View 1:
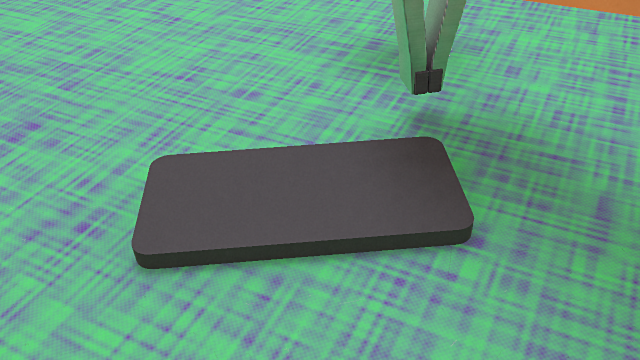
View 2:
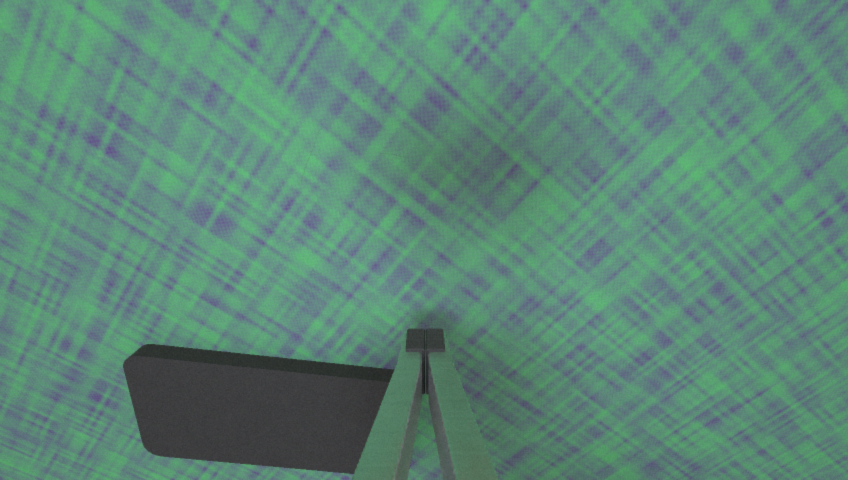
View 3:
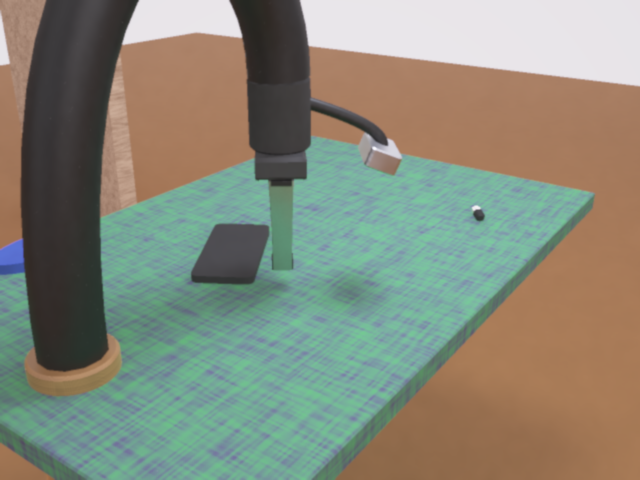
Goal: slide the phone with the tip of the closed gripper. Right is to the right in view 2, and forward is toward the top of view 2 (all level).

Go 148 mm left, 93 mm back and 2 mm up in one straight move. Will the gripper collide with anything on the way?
No
